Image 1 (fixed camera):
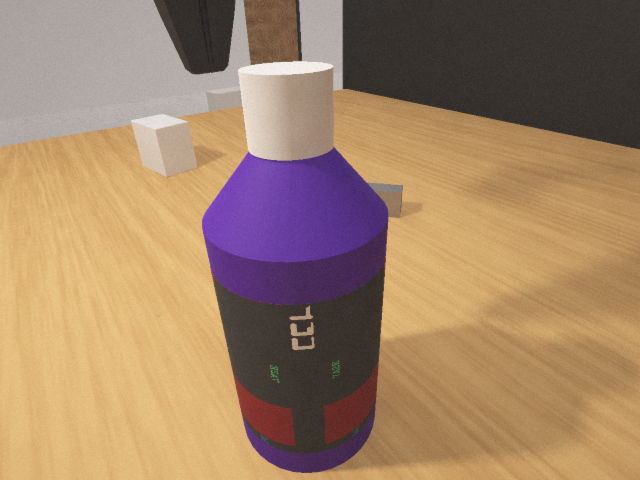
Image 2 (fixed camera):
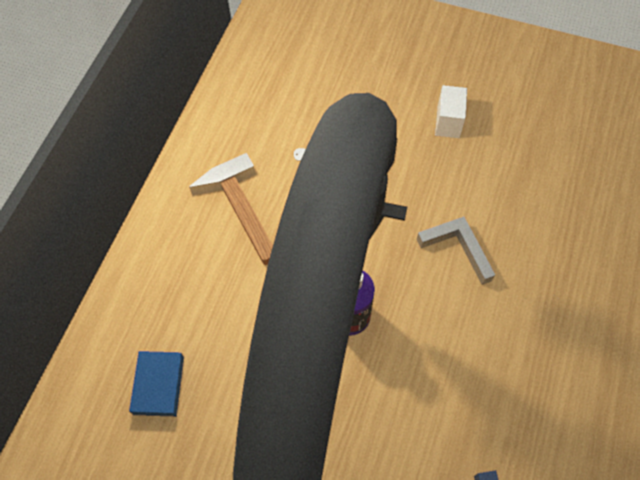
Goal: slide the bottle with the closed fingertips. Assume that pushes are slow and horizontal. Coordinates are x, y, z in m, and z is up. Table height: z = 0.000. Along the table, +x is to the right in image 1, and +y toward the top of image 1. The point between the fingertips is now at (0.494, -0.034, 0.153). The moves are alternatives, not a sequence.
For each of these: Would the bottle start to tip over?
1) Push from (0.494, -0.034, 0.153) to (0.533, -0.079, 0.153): Yes.
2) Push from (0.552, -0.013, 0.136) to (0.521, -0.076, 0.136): Yes.
